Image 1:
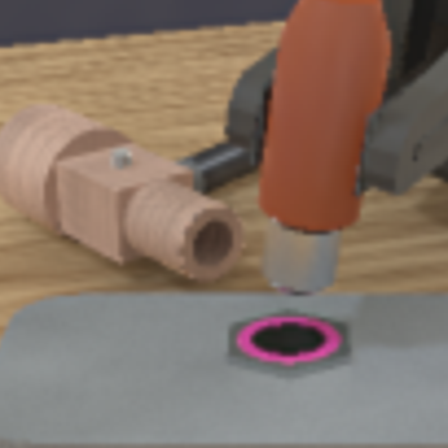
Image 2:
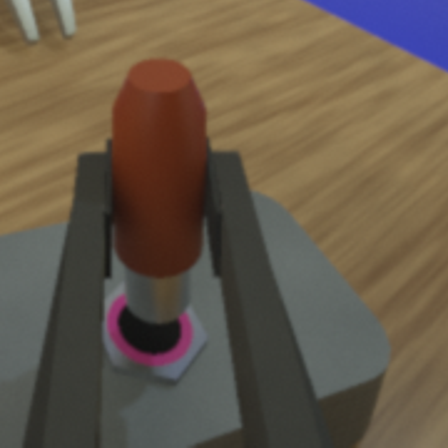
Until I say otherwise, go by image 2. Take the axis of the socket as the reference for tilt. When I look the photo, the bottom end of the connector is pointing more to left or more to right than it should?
right

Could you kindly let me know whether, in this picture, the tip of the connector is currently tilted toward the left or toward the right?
The tip is tilted toward the right.

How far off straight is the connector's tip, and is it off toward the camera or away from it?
2°, away from the camera

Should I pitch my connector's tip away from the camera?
No.

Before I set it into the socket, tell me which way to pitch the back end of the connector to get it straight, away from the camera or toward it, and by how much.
Away from the camera by 2°

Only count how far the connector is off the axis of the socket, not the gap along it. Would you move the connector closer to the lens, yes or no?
No
